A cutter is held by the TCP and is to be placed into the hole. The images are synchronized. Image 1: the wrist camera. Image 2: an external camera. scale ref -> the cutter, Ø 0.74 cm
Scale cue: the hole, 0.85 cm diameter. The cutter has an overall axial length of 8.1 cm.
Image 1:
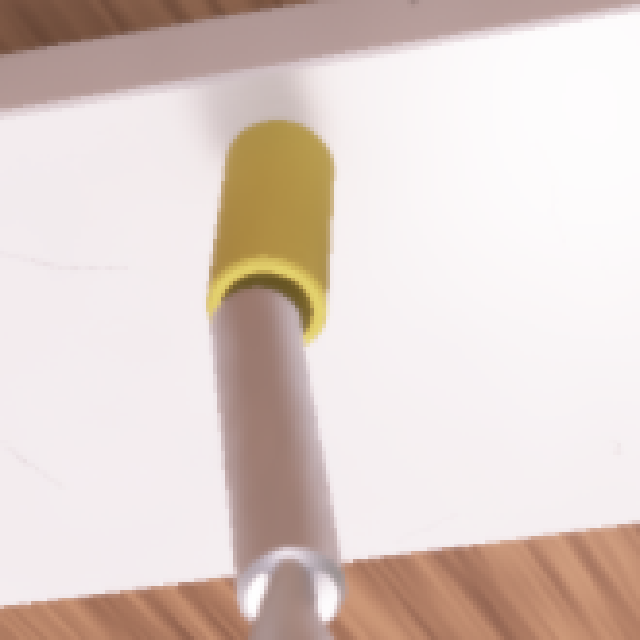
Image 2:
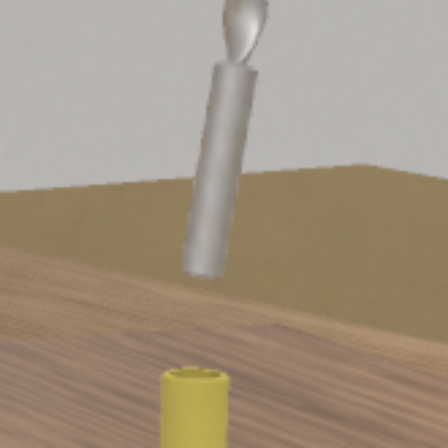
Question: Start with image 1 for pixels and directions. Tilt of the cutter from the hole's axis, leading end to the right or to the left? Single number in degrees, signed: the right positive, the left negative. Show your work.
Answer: Leading end at [254, 323]
30 mm back along its center line: [285, 543]
If it were straight, that would be at [229, 575]
The difference has a component of 51.8 px to the right
At about 14.47 px/mm, that's 51.8 / 14.47 = 3.6 mm
Its tail end leans asin(3.6 / 30) = 7° that way, so its leading end points to the left
Final answer: -7

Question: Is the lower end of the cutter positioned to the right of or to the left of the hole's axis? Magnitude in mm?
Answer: 0.9 mm left

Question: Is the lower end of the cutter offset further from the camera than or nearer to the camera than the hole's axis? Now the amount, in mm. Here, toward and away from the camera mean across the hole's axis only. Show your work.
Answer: Image 1: leading end at [254, 323], hole at [266, 311]
Image 2: leading end at [200, 276], hole at [195, 374]
Let g be the gap along the axis, d the offset away from image 1's camera, and s the offset to the right in image 1
s ≈ -0.9 mm
In image 1 it looks 1.1 mm out along the axis: 0.58 g + 0.82 d = 1.1
In image 2 it looks 16.3 mm out along the axis: 0.98 g - 0.19 d - 0.02 s = 16.3
Solving: g = 14.8 mm, d = -9.2 mm
Final answer: 9.2 mm nearer

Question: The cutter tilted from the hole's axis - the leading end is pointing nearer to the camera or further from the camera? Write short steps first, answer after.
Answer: If it were straight, the cutter would be seen about 36° from end-on
It's seen about 30° from end-on
Its tail end leans 36 - 30 = 6° nearer to the camera, so its leading end points further from the camera
Final answer: Further
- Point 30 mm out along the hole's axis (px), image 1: [245, 531]
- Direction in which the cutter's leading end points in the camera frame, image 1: [-0.13, -0.64, 0.76]
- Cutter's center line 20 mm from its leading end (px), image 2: [220, 159]
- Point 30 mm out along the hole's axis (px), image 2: [201, 194]
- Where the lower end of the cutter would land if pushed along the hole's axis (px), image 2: [197, 364]
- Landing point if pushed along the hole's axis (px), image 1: [264, 223]
